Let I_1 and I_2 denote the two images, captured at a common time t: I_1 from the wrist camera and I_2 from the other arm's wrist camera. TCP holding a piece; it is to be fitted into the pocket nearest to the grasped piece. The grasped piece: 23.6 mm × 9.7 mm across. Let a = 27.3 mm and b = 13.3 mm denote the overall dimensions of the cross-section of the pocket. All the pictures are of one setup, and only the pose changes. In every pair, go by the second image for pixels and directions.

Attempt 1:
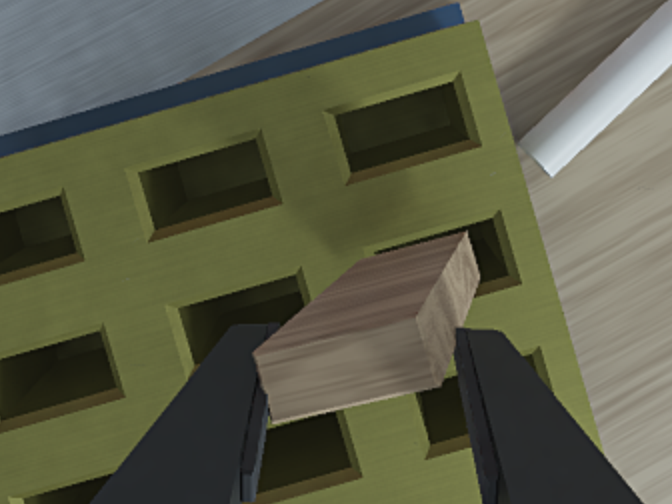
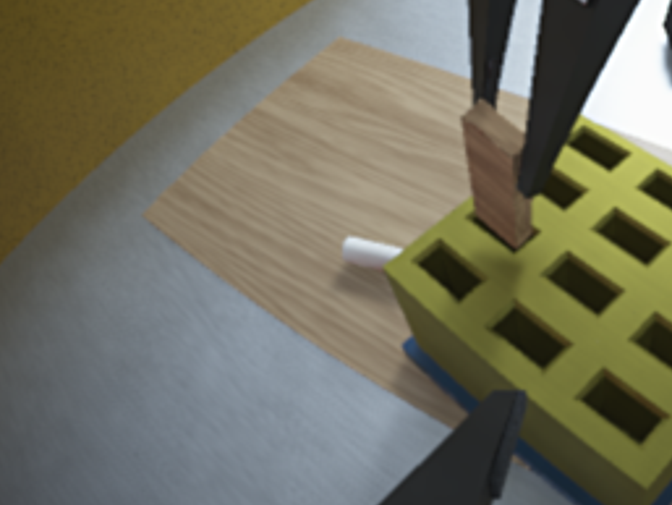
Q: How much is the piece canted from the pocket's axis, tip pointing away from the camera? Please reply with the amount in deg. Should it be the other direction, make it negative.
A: 13
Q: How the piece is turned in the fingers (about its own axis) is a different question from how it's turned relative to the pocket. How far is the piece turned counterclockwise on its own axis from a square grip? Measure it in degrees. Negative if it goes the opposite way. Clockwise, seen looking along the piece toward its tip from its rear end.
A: 18
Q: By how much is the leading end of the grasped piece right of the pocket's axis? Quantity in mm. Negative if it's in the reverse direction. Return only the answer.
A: 0.6
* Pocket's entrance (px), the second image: [502, 224]
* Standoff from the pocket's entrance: 7.6 mm

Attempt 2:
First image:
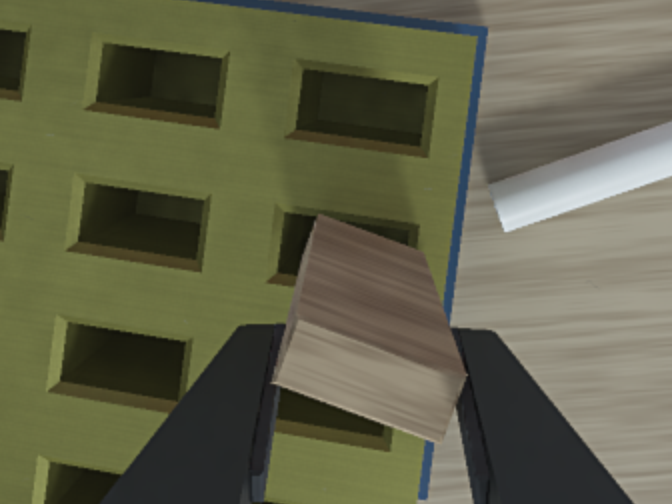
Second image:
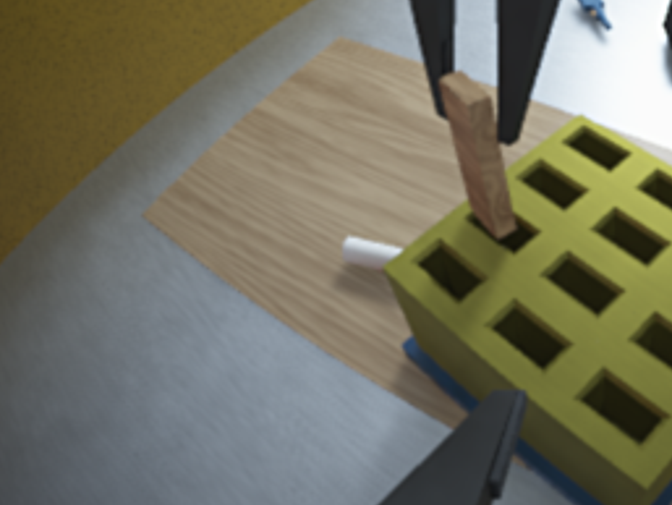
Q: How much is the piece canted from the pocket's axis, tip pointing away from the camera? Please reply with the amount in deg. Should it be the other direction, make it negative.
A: -5
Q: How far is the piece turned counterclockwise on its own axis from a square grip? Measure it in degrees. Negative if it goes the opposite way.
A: -19
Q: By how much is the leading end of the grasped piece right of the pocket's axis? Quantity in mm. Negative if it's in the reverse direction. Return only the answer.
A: -3.5
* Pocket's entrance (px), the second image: [502, 224]
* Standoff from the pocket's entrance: 1.2 mm

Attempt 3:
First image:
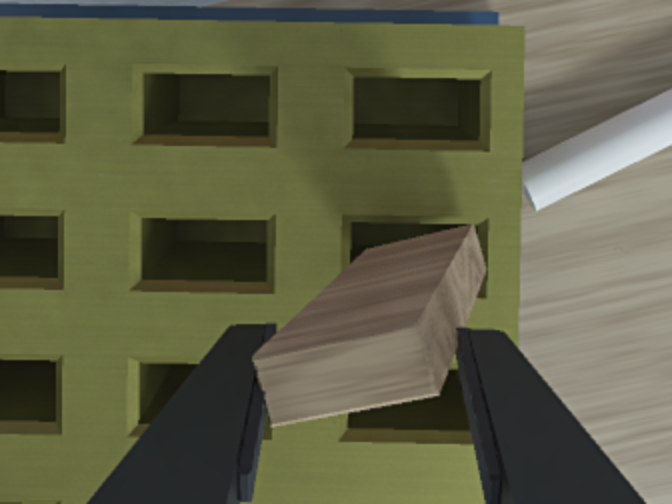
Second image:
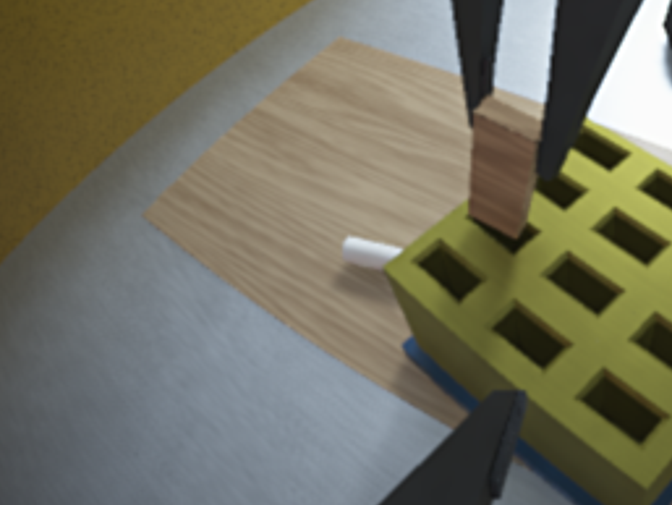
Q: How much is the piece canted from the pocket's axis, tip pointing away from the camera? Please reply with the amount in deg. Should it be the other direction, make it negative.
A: 12
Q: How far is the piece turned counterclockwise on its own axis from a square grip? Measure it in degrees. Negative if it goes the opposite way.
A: 17
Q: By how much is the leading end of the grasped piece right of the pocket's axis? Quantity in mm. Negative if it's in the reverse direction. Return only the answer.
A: -1.5
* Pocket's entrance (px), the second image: [502, 224]
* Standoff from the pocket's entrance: 3.1 mm

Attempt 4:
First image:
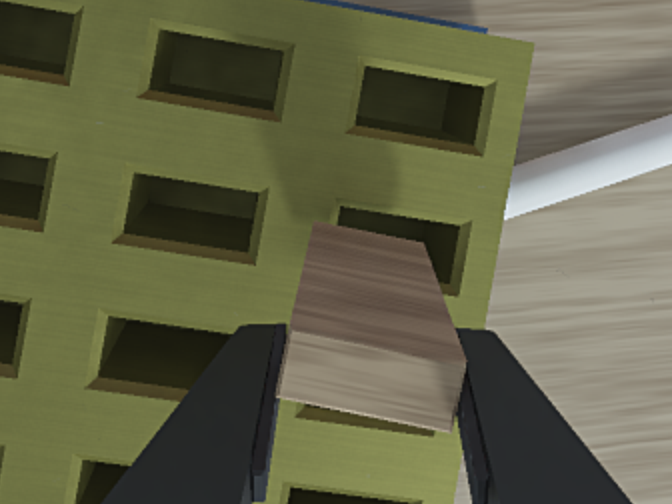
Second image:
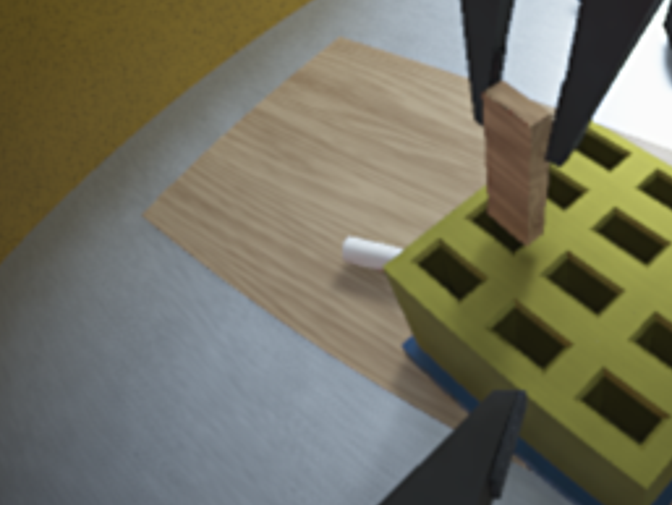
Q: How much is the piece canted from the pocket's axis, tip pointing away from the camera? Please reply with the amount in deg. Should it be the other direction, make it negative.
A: 4
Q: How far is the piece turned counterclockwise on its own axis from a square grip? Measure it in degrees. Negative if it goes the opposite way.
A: -10
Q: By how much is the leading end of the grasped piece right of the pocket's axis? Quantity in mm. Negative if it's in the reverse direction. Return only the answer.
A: 5.7
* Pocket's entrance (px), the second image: [502, 224]
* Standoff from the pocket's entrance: 5.9 mm

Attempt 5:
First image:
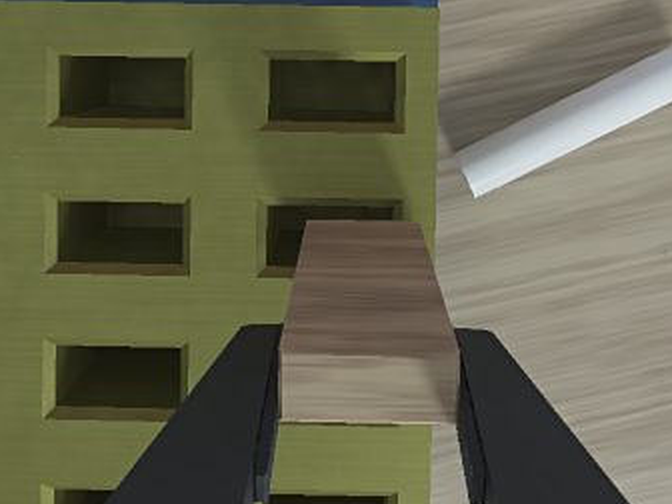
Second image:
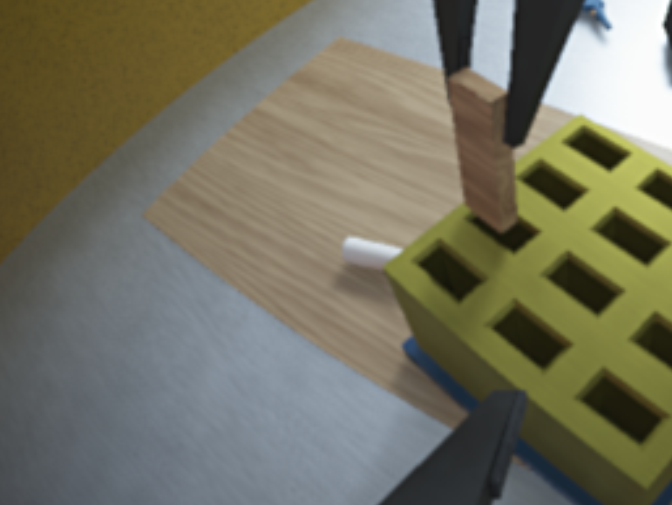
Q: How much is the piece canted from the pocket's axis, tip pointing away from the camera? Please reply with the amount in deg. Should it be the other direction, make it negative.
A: -2
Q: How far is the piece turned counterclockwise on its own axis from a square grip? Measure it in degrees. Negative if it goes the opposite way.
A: 0
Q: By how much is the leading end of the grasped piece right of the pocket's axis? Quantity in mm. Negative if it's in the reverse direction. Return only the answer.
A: -4.0
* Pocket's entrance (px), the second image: [502, 224]
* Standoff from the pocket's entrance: 1.6 mm

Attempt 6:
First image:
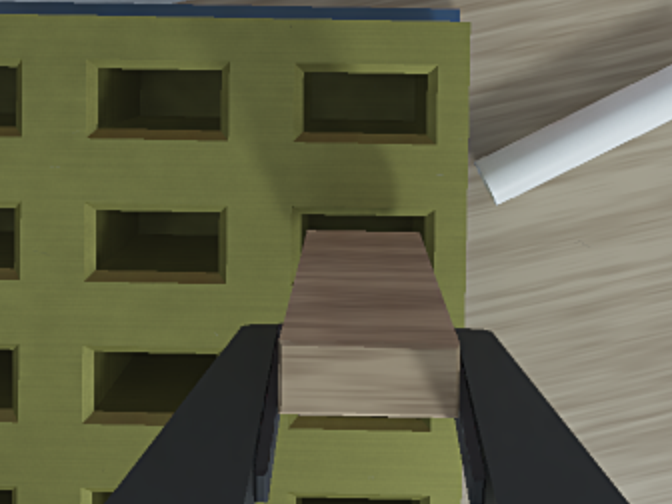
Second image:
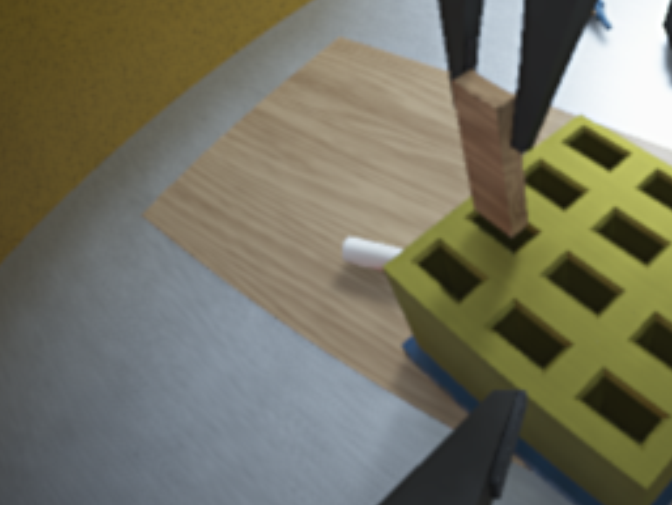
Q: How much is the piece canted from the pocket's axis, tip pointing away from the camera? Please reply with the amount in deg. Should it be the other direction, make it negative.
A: 0
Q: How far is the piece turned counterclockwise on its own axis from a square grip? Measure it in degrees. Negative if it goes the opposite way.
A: 0
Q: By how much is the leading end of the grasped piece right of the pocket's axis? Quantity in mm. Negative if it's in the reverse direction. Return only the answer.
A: 0.0
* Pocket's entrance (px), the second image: [502, 224]
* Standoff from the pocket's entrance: 5.6 mm
